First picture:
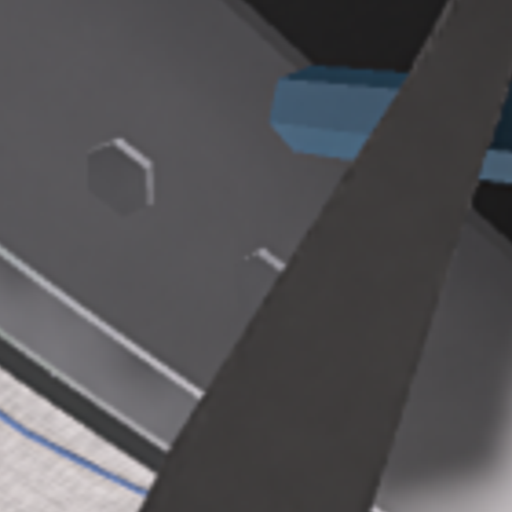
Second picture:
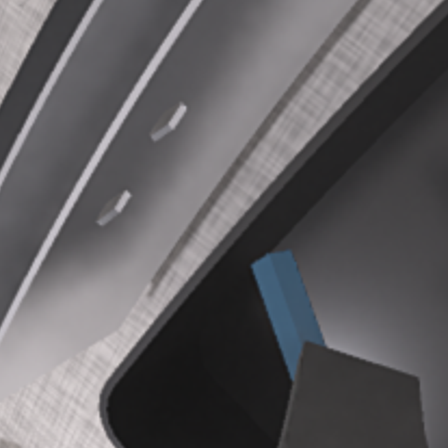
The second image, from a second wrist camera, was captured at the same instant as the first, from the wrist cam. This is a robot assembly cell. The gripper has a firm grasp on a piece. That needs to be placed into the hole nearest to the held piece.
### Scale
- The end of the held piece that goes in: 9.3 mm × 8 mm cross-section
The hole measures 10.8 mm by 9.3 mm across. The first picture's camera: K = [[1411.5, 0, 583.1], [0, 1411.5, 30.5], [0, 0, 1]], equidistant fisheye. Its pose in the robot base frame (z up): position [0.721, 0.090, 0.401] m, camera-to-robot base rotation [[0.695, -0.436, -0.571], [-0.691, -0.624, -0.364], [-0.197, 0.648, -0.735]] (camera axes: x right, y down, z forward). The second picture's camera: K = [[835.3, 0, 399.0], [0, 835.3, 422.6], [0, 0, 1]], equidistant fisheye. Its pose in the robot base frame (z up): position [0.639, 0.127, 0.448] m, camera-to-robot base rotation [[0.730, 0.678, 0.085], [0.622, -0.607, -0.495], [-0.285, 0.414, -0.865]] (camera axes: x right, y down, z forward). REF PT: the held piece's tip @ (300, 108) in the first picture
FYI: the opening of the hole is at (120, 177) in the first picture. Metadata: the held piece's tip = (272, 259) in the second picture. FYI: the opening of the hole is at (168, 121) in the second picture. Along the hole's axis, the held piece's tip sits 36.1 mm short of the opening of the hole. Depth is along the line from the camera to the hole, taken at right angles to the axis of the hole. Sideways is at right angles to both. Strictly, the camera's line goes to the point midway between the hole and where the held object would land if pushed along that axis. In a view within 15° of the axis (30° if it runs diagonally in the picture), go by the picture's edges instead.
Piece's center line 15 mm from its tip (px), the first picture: (397, 119)
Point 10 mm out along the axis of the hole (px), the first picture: (159, 146)
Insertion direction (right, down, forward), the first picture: [-0.70, 0.44, 0.57]
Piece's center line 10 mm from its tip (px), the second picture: (289, 306)
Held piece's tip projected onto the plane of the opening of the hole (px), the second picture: (145, 142)
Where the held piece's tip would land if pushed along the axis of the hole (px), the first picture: (139, 224)
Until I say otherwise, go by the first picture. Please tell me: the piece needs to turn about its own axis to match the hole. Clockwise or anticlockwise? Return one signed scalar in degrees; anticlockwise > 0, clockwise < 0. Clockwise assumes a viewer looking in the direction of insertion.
0
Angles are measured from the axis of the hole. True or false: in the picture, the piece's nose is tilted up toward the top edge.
True
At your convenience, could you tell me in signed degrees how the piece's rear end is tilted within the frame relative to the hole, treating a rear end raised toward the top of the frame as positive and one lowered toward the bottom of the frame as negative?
-25°
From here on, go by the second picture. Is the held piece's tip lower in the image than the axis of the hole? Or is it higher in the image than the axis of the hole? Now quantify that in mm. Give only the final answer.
6.2 mm lower
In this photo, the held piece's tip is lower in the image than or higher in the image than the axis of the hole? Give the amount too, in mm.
6.2 mm lower
